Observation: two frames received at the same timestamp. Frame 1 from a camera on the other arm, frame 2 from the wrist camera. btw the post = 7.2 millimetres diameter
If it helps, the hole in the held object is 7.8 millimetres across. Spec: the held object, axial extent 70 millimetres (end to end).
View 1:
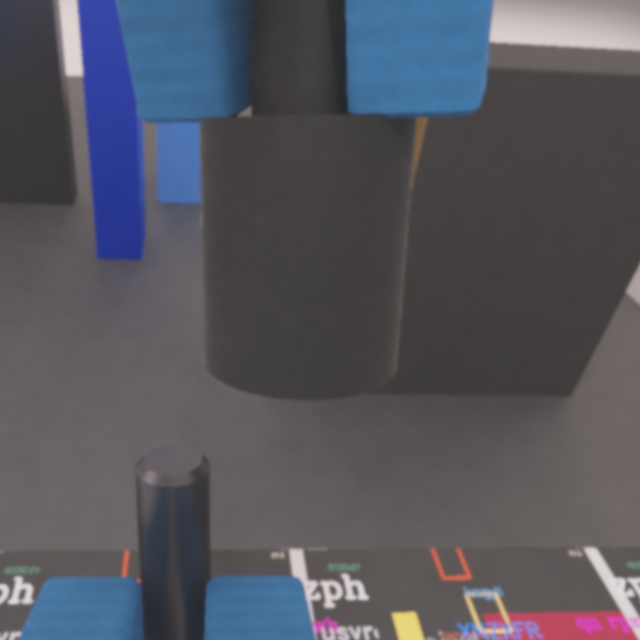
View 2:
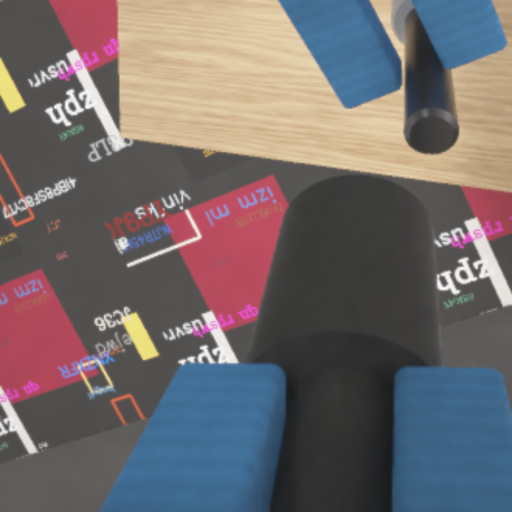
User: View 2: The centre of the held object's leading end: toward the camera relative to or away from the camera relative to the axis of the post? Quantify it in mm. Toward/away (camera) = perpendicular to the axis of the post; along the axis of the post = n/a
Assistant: away, 10 mm

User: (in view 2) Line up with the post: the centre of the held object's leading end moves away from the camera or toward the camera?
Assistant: toward

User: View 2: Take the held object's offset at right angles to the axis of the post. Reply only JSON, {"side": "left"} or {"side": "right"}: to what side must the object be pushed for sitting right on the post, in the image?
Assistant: {"side": "right"}
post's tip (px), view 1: (172, 459)
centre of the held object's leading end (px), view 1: (298, 362)
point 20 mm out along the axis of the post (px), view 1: (166, 251)
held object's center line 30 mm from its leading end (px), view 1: (308, 35)
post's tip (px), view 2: (431, 134)
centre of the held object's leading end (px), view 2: (357, 236)
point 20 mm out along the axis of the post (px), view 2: (438, 243)
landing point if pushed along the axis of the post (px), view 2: (361, 195)
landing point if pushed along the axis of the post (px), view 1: (295, 433)

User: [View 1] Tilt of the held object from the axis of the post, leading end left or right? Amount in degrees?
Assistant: right, 0.4 deg
